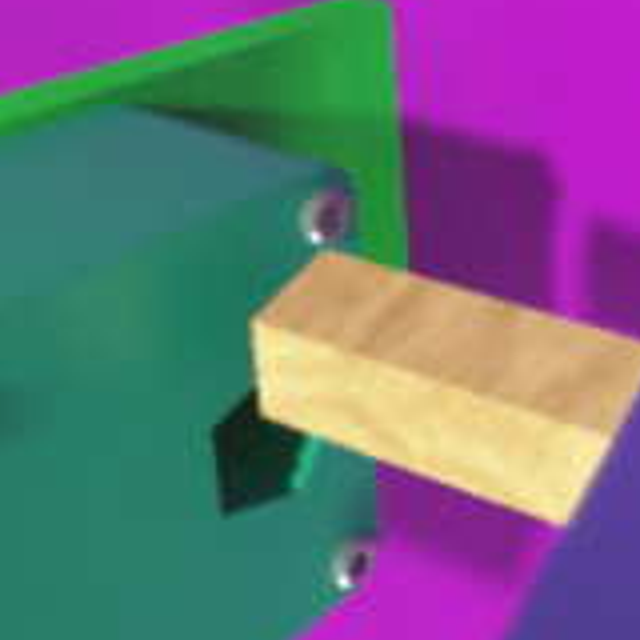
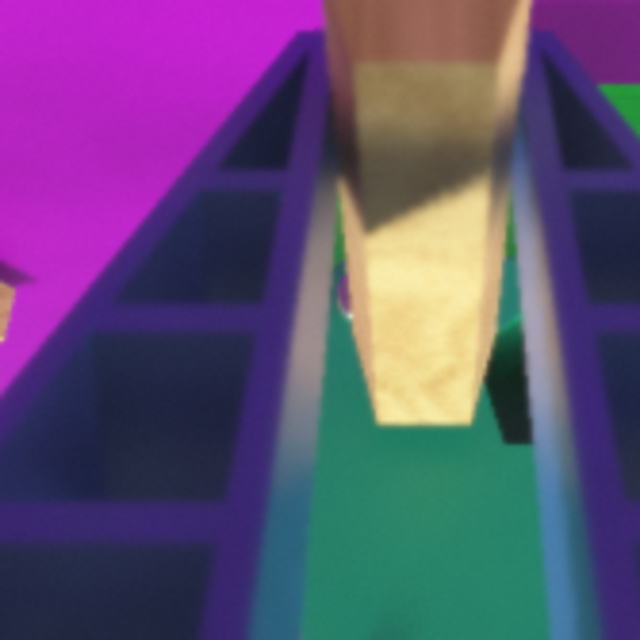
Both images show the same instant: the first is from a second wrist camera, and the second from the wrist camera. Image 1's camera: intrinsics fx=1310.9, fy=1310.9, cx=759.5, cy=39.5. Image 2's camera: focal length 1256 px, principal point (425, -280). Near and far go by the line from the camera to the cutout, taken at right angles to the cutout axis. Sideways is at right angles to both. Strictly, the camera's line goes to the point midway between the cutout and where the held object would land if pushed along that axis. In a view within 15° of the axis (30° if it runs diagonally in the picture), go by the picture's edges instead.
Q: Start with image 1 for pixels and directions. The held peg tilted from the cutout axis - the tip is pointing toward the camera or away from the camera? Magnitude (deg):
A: toward, 2 degrees
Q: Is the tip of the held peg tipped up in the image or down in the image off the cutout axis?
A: down
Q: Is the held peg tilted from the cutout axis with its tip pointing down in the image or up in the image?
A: down
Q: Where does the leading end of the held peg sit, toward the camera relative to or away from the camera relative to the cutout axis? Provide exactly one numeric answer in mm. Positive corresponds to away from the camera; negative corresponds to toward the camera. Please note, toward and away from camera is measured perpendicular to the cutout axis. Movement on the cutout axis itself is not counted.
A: -10.5
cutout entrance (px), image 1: (273, 437)
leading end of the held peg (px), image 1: (311, 334)
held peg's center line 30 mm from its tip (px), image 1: (548, 412)
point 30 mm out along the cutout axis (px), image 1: (481, 529)
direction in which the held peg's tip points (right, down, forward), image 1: [-0.90, -0.15, 0.41]
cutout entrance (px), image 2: (545, 375)
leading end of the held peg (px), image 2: (424, 356)
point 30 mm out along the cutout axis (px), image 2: (564, 291)
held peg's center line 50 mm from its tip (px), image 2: (425, 157)
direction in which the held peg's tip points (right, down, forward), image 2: [0.00, 0.72, 0.69]
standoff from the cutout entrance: 7.6 mm
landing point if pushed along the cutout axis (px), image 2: (424, 375)
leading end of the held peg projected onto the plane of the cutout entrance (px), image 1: (261, 315)
